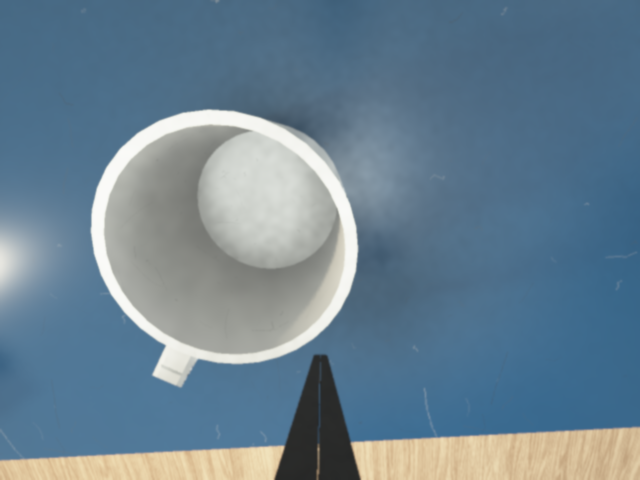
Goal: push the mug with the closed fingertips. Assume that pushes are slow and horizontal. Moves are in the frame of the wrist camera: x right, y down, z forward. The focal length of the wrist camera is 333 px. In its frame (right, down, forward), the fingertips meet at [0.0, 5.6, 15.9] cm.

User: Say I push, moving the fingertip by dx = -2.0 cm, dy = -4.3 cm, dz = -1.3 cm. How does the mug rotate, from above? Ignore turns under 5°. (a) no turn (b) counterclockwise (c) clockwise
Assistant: a

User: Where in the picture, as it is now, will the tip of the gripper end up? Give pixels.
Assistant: [275, 270]

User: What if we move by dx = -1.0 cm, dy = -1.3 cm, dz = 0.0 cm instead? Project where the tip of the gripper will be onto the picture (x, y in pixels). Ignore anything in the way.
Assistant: [299, 330]

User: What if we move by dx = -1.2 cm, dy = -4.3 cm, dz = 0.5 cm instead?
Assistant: [296, 267]

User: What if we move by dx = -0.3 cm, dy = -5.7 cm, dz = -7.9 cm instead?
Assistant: [310, 239]

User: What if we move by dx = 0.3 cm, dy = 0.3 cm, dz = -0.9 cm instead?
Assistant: [326, 371]
